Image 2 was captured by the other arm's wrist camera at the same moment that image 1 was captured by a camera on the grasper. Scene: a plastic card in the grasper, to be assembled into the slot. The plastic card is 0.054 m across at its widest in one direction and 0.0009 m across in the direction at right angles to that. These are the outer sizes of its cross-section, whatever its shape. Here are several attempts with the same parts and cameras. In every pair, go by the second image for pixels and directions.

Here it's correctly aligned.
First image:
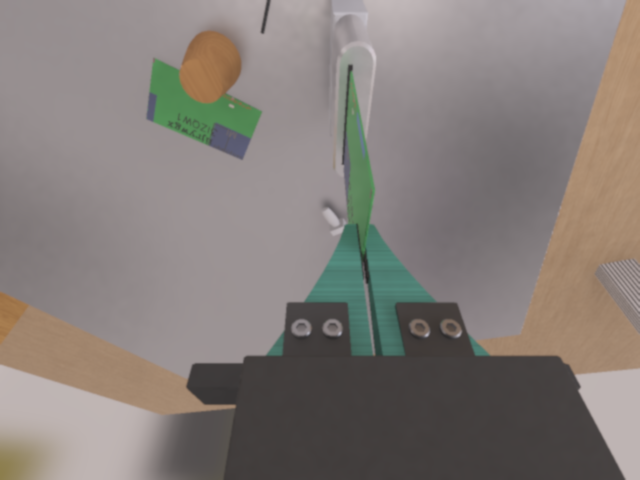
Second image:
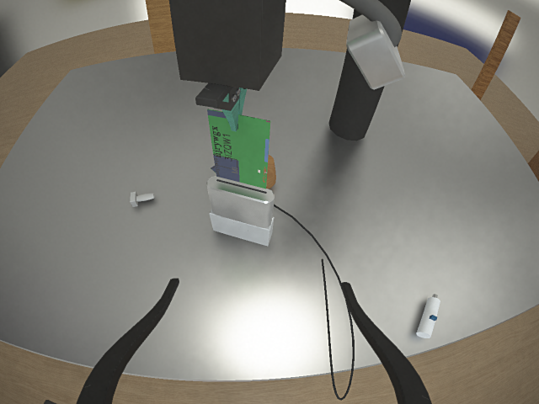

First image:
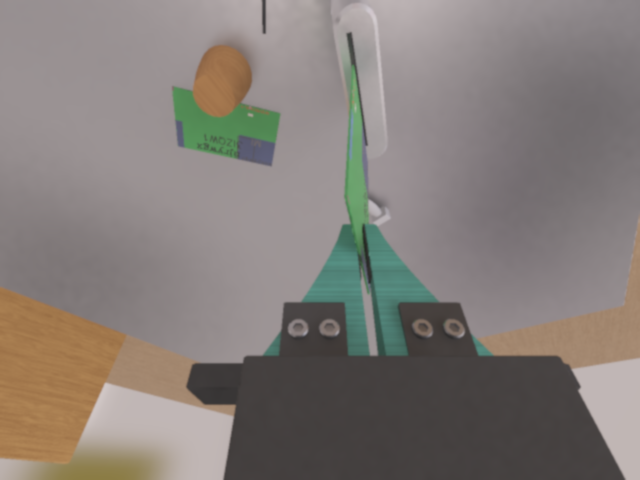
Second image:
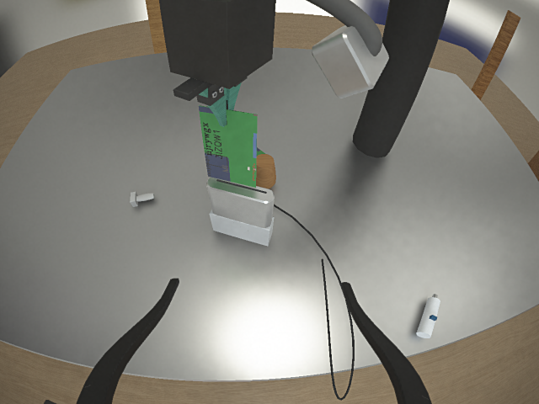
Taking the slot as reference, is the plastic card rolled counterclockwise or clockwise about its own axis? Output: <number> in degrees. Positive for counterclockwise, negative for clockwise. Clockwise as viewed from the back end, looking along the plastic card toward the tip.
0

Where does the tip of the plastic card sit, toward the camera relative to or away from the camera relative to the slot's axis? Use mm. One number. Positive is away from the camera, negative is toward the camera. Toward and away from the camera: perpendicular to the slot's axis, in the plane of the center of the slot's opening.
4.8

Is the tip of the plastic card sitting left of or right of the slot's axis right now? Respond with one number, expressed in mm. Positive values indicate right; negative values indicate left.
-9.7
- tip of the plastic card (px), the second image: (231,181)
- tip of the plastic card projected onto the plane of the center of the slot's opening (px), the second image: (231,183)
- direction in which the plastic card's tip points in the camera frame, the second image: [-0.05, 0.66, 0.75]

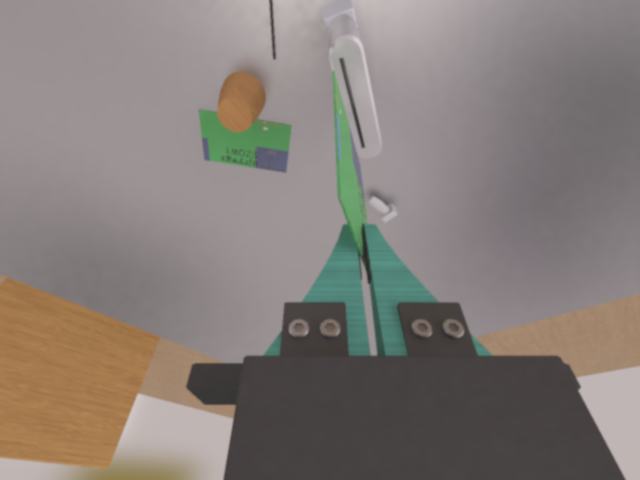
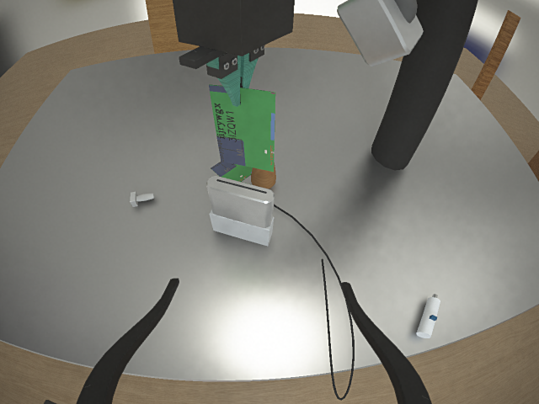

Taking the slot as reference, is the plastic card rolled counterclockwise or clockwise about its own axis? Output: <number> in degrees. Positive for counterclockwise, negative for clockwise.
0

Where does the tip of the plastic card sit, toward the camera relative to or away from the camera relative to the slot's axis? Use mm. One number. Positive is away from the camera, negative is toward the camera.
1.5

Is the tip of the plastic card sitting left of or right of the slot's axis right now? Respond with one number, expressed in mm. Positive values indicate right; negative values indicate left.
6.4
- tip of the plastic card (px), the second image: (246,166)
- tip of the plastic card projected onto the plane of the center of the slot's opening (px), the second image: (247,184)
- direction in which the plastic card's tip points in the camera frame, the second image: [-0.01, 0.60, 0.80]

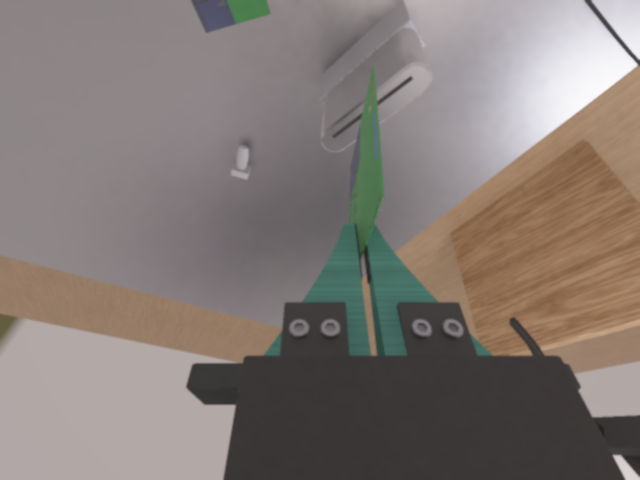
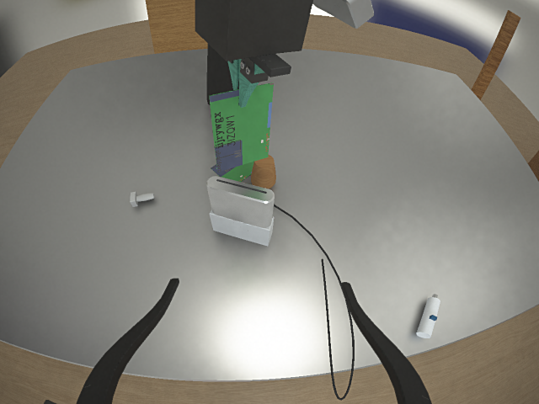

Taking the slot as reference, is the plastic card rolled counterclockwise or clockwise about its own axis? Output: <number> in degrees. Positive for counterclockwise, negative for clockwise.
41

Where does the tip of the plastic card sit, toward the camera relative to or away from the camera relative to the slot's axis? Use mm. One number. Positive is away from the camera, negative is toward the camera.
8.0

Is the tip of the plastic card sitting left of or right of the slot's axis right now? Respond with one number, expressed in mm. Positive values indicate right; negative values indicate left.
3.2
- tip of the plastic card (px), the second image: (243,164)
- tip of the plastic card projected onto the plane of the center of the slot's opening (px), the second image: (243,180)
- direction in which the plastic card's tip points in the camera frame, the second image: [-0.06, 0.60, 0.80]

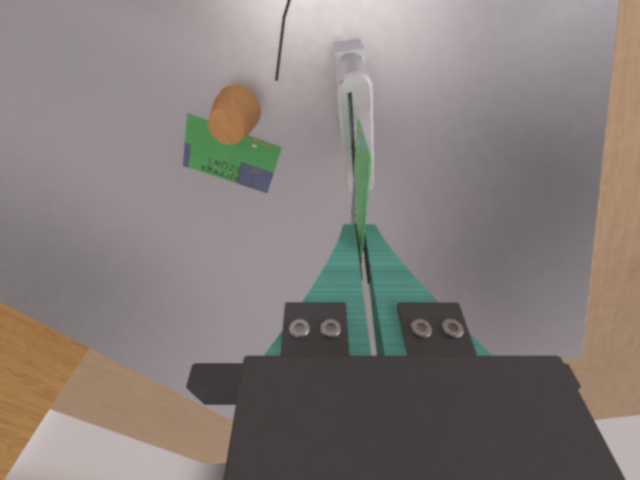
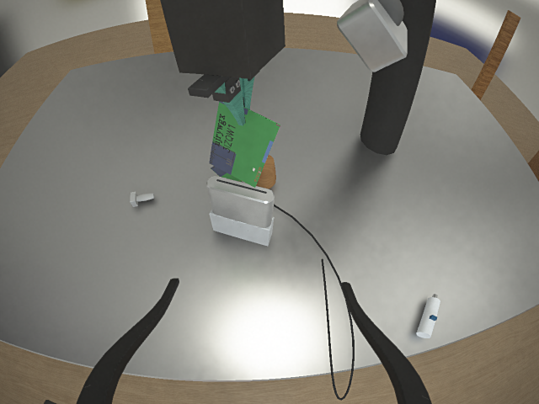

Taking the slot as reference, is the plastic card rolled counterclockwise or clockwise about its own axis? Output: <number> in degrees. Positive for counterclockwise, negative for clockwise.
-8

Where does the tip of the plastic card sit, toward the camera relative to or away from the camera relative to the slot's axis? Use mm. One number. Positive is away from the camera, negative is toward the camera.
3.9

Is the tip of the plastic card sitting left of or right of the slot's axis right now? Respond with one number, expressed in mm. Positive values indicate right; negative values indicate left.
-8.6
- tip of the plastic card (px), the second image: (231,175)
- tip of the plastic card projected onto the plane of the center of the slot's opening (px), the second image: (232,183)
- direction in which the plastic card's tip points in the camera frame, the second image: [-0.26, 0.52, 0.81]
